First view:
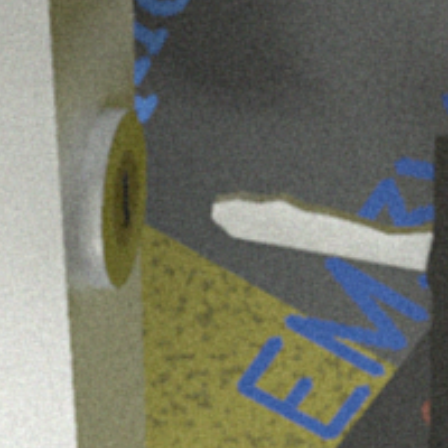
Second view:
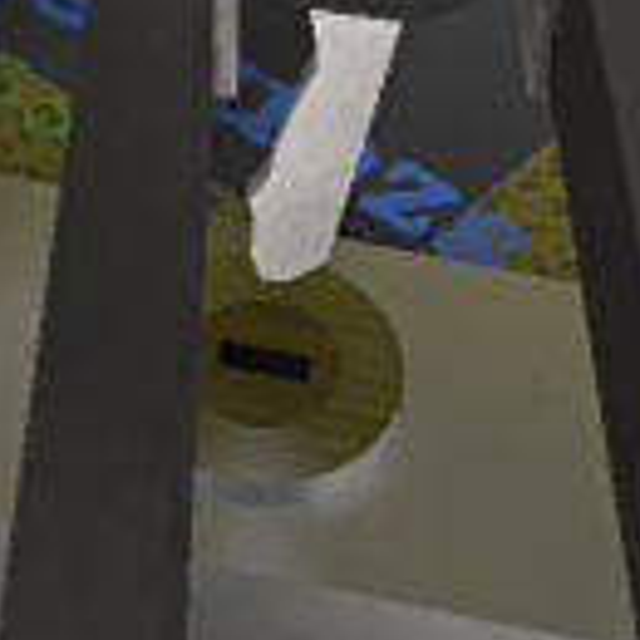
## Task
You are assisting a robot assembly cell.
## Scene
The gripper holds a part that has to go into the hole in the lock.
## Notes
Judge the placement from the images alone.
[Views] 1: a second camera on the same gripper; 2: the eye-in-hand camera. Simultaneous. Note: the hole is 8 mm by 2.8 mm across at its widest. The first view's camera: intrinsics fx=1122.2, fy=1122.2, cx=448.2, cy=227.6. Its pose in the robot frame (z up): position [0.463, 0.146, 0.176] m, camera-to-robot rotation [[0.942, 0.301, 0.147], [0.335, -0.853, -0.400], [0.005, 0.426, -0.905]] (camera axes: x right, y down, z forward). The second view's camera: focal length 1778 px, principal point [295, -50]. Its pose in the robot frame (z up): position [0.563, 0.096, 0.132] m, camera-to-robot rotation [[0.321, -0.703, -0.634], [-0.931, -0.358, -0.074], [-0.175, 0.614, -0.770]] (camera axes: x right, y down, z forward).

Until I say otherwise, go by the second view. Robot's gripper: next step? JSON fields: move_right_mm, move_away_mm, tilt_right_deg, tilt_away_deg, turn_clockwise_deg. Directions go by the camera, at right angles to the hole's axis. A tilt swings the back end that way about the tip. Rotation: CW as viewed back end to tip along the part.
{"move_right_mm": 0.0, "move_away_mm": 0.0, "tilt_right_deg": -6, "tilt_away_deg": 0, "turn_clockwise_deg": 10}
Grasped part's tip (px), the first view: [214, 206]
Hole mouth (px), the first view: [125, 199]
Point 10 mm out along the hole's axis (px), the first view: [201, 205]
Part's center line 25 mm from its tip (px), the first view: [399, 240]
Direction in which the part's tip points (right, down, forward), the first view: [-0.98, -0.18, -0.09]
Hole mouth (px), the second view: [264, 361]
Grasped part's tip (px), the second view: [274, 269]
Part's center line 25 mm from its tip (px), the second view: [339, 43]
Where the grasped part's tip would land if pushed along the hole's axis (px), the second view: [264, 361]
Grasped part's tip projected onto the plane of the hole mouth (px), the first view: [125, 199]
